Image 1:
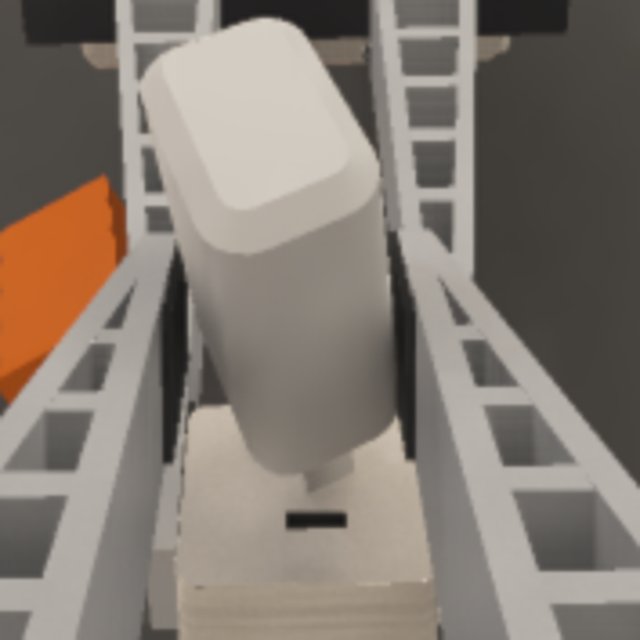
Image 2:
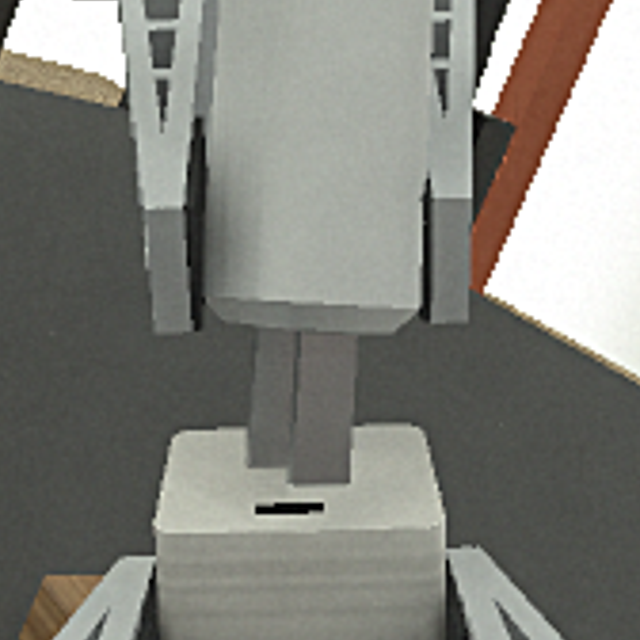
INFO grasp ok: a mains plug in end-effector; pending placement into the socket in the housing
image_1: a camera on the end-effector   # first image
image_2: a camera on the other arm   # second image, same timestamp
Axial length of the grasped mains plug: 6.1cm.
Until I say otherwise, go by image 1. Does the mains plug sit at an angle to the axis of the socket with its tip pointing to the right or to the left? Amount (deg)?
right, 5°
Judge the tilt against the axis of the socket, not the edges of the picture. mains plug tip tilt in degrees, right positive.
5
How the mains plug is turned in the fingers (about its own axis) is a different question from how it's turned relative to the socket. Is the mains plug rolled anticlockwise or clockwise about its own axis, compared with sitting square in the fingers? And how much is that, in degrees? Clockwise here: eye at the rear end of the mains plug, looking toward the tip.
anticlockwise, 22°
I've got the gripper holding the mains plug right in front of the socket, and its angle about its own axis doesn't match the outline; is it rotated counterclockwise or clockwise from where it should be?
It's rotated 21° counterclockwise from where it should be.
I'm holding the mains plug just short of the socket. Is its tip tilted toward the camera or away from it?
Away from the camera.
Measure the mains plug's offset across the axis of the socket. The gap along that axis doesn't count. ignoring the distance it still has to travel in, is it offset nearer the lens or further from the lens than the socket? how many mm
further from the lens, 4.3 mm
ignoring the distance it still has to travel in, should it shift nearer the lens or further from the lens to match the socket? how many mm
nearer the lens, 4.3 mm
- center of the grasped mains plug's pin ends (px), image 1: (308,431)
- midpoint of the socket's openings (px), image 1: (314,475)
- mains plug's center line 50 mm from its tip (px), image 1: (264,180)
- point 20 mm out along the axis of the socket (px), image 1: (312,341)
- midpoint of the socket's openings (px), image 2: (288,481)
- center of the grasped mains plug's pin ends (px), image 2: (294,477)
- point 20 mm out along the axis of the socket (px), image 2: (284,305)
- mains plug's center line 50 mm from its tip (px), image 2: (321,16)
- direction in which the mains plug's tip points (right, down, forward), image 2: [-0.06, 0.99, -0.16]
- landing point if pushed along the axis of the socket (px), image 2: (295,499)
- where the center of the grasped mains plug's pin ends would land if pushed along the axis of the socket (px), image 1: (308,446)
